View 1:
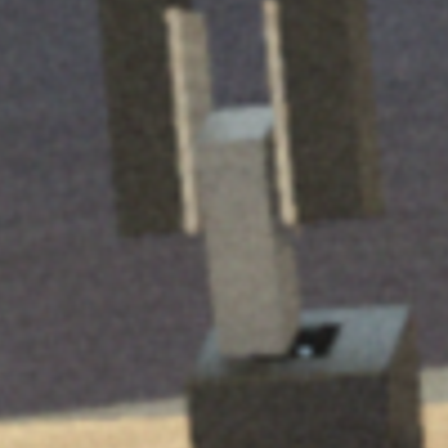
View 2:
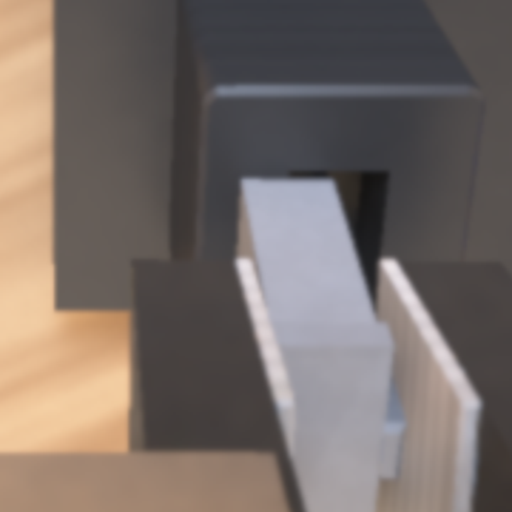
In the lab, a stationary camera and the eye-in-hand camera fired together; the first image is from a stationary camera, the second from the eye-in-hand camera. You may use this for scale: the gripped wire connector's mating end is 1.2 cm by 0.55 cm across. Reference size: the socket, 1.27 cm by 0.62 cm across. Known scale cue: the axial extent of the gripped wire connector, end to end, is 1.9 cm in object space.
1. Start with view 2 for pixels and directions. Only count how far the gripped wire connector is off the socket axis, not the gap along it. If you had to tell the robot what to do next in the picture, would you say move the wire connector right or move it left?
I'd say move it right.

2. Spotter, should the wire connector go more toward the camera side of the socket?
No

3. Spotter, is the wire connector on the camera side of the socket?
Yes

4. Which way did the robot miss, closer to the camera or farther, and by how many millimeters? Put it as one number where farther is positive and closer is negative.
-1.0 mm
